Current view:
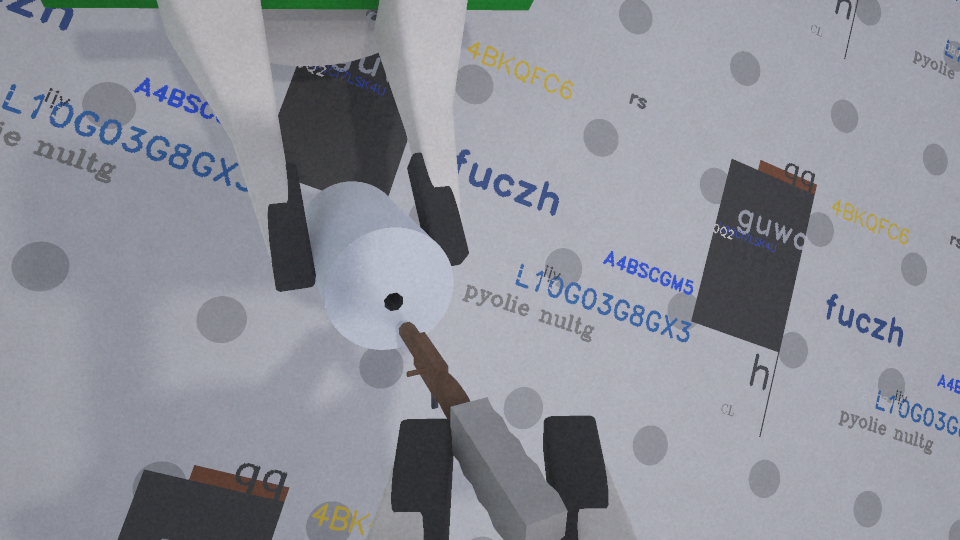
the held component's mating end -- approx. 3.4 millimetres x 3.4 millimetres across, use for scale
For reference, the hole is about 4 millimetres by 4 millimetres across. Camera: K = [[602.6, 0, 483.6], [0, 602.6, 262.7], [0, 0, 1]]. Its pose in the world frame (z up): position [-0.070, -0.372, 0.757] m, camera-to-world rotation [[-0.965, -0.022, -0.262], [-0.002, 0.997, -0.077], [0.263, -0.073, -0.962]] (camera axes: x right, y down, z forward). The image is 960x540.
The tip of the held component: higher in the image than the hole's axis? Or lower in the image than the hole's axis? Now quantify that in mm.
5.4 mm lower

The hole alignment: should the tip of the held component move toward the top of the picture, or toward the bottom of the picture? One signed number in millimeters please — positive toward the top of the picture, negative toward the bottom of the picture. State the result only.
5.4

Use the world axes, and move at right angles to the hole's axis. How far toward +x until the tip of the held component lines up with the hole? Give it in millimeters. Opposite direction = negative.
2.4

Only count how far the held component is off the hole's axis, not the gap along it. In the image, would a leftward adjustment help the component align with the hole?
Yes

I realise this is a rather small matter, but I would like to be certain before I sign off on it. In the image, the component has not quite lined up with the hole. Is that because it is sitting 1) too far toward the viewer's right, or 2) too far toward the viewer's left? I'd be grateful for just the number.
1

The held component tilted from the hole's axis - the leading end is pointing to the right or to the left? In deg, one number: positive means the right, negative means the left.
-3

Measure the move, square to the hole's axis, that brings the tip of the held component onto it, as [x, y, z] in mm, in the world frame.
[2.4, -4.6, 2.4]

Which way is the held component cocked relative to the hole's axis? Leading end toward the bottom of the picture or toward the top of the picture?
Up

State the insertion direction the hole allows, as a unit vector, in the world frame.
[0.14, -0.39, -0.91]

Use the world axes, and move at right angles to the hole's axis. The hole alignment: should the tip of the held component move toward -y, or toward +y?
-y
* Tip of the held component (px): (406, 329)
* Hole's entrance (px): (393, 301)
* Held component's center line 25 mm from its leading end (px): (451, 397)
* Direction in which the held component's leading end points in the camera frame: [-0.42, -0.39, 0.82]
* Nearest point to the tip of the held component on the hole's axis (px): (396, 306)
